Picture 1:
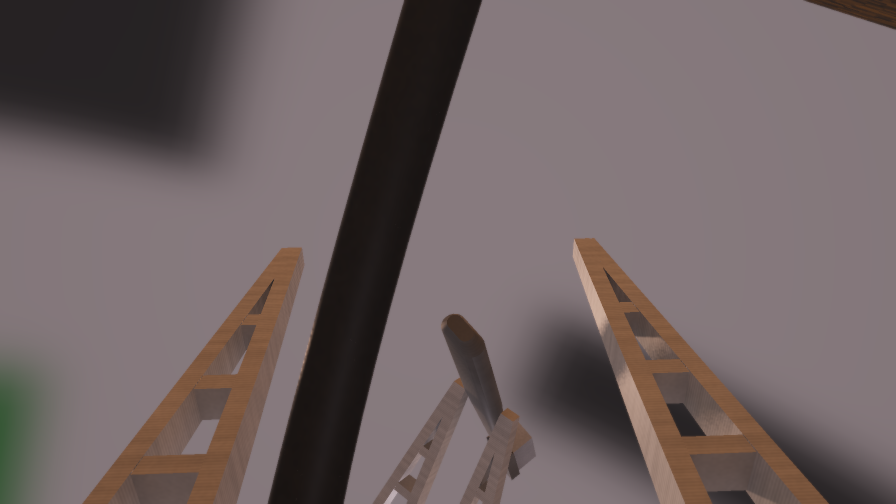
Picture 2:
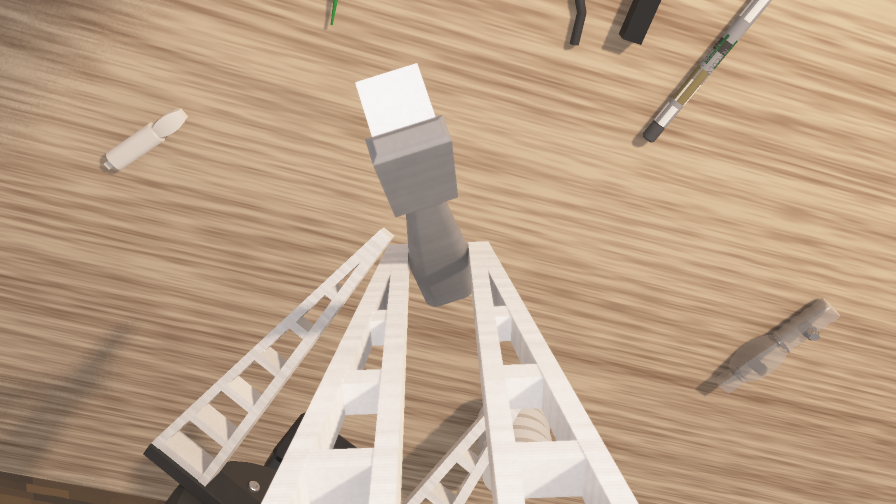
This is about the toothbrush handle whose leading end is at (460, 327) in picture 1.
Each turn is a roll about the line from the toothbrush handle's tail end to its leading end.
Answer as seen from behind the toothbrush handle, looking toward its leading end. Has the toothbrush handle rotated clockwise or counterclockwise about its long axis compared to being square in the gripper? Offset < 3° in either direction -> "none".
Counterclockwise
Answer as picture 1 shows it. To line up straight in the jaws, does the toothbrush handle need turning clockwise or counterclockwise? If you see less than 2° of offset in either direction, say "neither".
Counterclockwise
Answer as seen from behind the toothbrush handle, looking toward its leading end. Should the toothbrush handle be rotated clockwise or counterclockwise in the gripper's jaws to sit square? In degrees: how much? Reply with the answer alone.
16° clockwise
